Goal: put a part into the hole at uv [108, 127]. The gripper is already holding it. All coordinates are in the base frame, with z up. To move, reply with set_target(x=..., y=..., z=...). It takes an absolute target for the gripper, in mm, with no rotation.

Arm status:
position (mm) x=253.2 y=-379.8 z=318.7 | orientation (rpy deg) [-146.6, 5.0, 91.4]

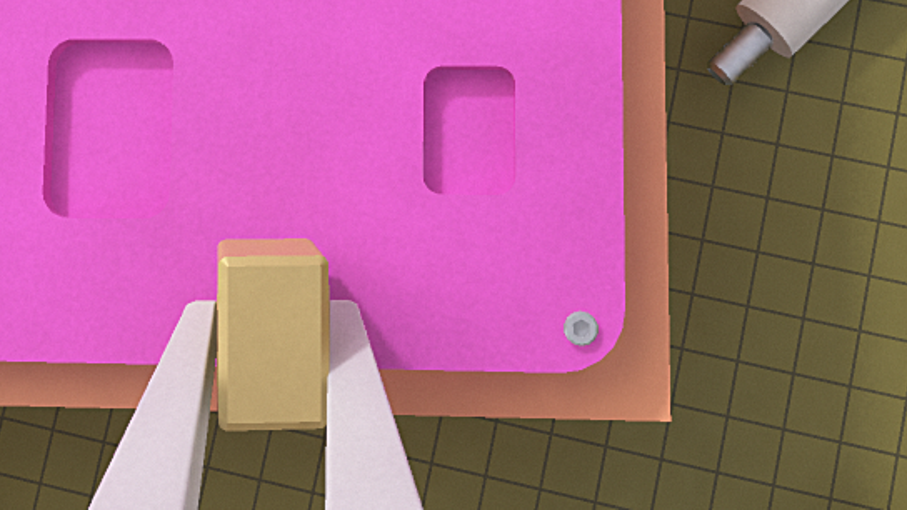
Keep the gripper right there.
set_target(x=253.2, y=-379.8, z=318.7)
